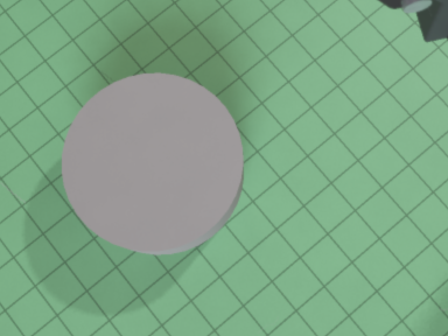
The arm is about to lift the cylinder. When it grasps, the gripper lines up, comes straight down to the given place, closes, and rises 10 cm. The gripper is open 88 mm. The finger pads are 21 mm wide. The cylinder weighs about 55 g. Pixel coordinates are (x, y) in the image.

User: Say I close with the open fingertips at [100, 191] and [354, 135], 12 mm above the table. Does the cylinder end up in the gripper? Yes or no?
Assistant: No
